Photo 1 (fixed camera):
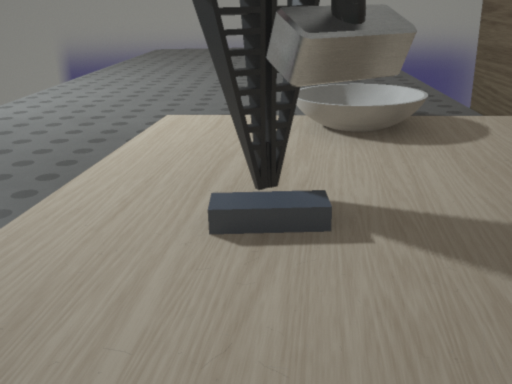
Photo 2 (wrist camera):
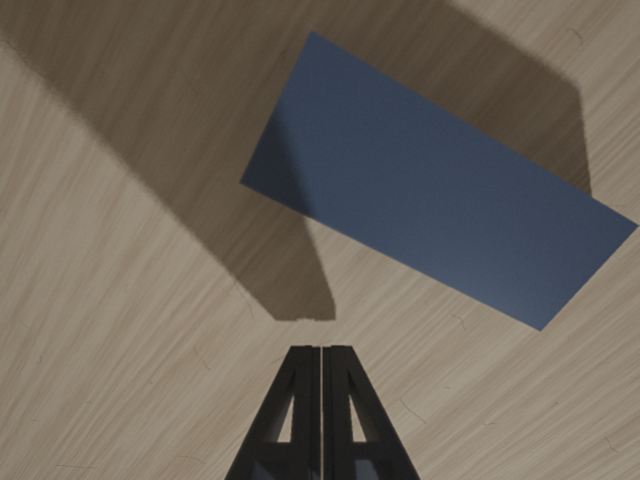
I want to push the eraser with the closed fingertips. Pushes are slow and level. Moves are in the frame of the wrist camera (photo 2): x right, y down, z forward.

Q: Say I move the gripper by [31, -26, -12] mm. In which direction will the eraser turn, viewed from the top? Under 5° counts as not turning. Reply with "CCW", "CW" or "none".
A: CCW

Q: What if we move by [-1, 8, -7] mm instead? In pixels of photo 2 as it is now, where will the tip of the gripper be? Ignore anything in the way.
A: [318, 402]
